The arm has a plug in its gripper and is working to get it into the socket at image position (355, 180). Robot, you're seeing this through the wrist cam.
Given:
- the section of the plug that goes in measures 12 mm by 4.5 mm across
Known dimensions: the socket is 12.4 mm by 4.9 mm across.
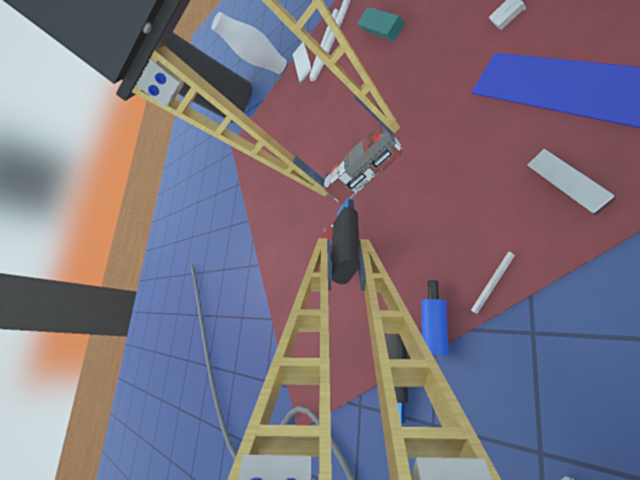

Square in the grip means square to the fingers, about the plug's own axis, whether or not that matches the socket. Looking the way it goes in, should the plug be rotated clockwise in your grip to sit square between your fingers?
No
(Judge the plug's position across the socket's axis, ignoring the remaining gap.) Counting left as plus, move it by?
-6 mm
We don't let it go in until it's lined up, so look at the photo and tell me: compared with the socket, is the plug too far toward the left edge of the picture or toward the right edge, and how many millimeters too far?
Toward the left edge, 6 mm
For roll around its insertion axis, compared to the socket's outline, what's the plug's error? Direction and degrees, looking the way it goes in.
Counterclockwise 16.9°
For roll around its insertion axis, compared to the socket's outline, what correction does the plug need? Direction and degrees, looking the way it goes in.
Clockwise 16.9°
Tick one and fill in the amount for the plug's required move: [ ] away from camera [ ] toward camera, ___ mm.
Toward camera, 6 mm
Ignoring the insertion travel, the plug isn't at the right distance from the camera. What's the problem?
It's too far from the camera.
